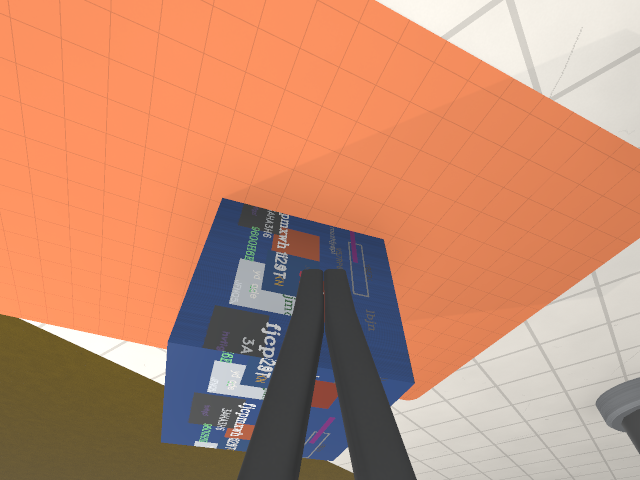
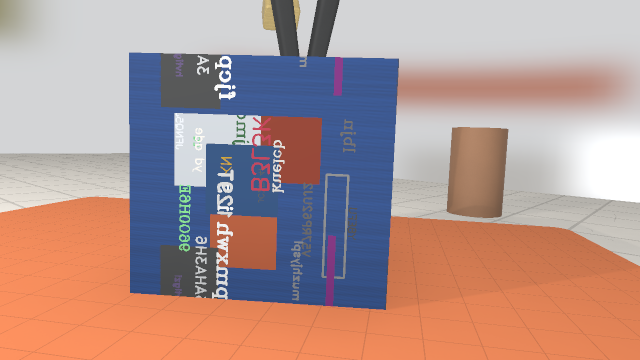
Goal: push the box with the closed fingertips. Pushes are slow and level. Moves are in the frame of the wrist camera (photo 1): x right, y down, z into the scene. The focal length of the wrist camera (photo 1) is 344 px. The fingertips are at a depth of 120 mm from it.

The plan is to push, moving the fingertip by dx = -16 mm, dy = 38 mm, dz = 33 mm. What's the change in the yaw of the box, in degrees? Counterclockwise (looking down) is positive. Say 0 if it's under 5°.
0

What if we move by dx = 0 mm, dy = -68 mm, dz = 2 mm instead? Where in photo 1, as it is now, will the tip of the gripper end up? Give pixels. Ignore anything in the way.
[323, 91]

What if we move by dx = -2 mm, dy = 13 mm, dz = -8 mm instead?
[317, 326]

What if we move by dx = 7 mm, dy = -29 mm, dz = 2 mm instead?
[342, 199]

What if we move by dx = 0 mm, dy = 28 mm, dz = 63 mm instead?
[322, 320]

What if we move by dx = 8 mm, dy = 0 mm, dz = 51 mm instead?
[338, 271]

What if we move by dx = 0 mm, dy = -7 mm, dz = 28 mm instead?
[323, 259]

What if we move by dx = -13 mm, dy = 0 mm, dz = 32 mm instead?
[292, 273]

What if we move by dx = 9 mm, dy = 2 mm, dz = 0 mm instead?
[349, 288]
